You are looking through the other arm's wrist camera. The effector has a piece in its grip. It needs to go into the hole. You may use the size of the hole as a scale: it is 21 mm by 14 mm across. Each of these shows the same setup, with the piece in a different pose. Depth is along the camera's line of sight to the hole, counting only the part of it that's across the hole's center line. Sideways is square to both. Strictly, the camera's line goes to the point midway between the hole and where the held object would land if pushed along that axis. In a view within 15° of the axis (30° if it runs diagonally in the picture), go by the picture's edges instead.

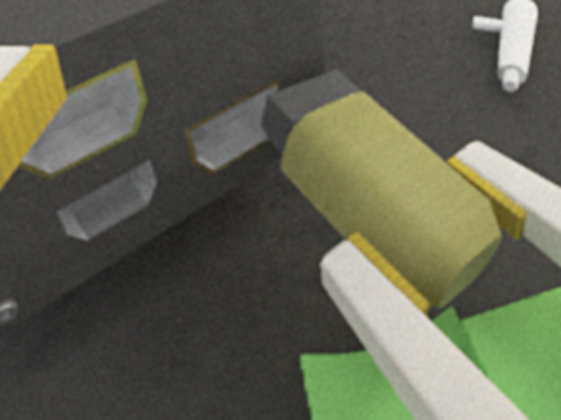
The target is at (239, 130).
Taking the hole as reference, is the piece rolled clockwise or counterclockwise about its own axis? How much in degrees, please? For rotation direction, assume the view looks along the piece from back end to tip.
14.7° clockwise
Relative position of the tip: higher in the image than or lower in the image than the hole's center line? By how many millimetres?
13 mm higher
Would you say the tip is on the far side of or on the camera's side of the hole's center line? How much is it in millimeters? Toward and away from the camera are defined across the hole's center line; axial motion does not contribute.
5 mm to the far side
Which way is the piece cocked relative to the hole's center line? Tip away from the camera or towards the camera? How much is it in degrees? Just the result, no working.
7.6° towards

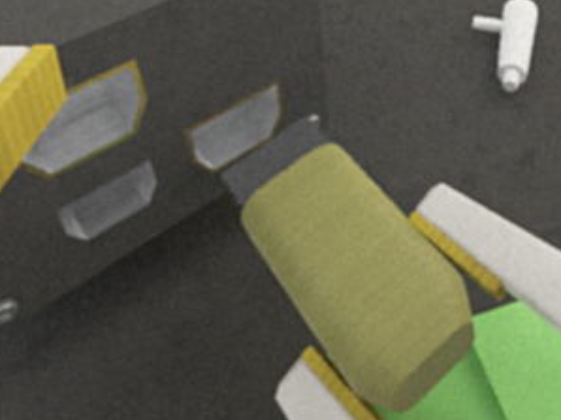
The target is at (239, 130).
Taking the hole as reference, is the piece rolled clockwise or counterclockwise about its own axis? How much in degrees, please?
10.7° counterclockwise
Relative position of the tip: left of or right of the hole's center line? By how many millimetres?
0 mm
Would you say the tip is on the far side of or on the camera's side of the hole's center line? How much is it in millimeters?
2 mm to the far side
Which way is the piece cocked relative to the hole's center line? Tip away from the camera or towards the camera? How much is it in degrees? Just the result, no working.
2.1° away
